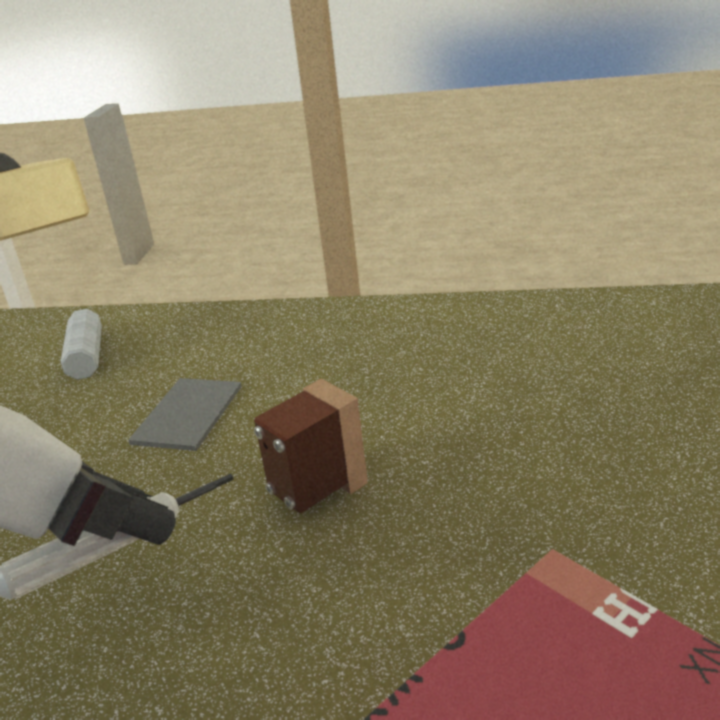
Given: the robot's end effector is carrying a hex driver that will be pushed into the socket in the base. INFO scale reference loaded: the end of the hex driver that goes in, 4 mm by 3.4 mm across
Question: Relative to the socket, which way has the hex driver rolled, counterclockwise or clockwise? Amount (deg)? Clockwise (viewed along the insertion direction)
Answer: Hard to tell from this view: probably between 4° clockwise and 52° counterclockwise. A closer look or another angle would help.
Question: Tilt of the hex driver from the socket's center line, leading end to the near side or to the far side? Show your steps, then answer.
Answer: Leading end at [231, 476]
50 mm back along its center line: [136, 521]
If it were straight, that would be at [139, 531]
The difference has a component of 1.4 px to the near side
At about 0.55 px/mm, that's 1.4 / 0.55 = 2.5 mm
Its rear end leans asin(2.5 / 50) = 3° that way, so its leading end points to the far side
Answer: Far side
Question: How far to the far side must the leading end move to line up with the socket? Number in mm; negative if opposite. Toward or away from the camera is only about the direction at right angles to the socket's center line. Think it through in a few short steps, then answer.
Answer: Leading end at [231, 476], socket at [265, 446]
Gap along the axis ≈ 23.6 mm
Pushed straight in, it lands at [271, 453]
Its miss has a component of 1.1 px to the near side
Scale that way ≈ 0.81 px/mm
Offset = 1.1 / 0.81 = 1.4 mm
Answer: 1.4
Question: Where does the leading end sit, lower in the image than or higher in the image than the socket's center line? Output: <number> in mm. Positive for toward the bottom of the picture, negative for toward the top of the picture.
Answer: 4.7
